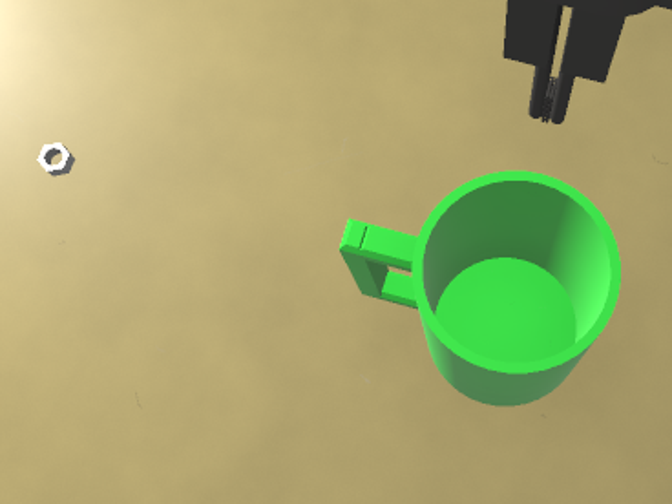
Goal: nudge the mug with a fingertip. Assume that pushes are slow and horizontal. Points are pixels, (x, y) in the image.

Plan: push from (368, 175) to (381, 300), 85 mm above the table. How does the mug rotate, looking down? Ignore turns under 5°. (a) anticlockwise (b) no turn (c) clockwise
a
